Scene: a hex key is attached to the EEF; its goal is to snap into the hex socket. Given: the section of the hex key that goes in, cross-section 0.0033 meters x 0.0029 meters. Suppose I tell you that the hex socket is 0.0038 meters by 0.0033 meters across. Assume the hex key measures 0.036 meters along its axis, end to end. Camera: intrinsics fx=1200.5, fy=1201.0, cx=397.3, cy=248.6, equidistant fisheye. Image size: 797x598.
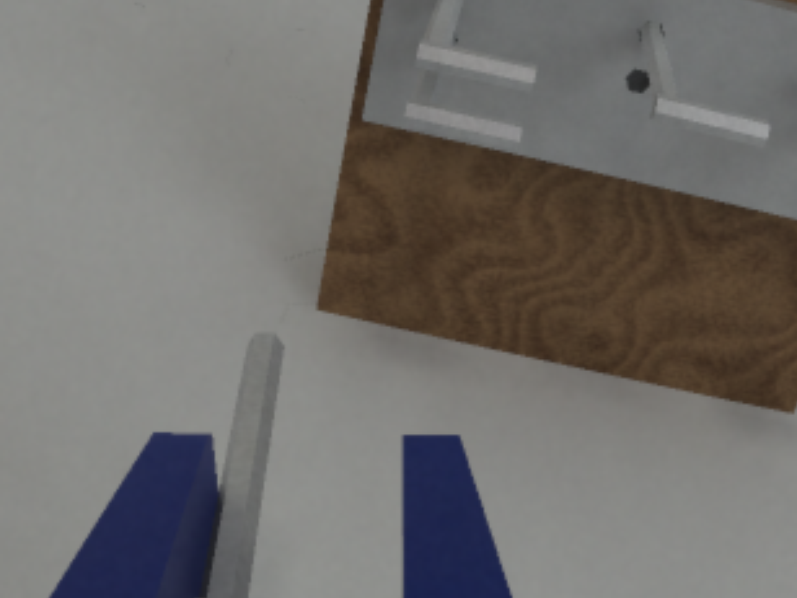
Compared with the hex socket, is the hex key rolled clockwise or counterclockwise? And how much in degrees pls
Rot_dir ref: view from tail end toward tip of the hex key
Unclear from this view: somewhere between 12° clockwise and 16° counterclockwise. A closer look or another angle would help.
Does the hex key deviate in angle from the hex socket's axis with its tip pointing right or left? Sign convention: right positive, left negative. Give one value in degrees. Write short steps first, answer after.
Tip at (266, 344)
30 mm back along its center line: (226, 580)
If it were straight, that would be at (170, 574)
The difference has a component of 55.8 px right
At about 14.35 px/mm, that's 55.8 / 14.35 = 3.9 mm
Its tail end leans asin(3.9 / 30) = 7° that way, so its tip points left
So: -7
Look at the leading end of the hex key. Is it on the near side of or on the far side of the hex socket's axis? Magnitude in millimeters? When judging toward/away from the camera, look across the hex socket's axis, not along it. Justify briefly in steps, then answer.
Tip at (266, 344), hex socket at (638, 81)
Gap along the axis ≈ 73.4 mm
Pushed straight in, it lands at (382, 72)
Its miss has a component of 25.7 px to the far side
Scale that way ≈ 6.66 px/mm
Offset = 25.7 / 6.66 = 3.9 mm
So: 3.9 mm to the far side
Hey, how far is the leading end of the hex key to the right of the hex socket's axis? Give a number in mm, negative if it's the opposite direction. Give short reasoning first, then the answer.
Tip at (266, 344), hex socket at (638, 81)
Gap along the axis ≈ 73.4 mm
Pushed straight in, it lands at (382, 72)
Its miss has a component of 255.2 px left
Scale that way ≈ 7.08 px/mm
Offset = 255.2 / 7.08 = 36.0 mm
So: -36.0
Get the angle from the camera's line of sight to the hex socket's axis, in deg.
20
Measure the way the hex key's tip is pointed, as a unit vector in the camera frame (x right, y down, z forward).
[0.00, -0.47, 0.88]
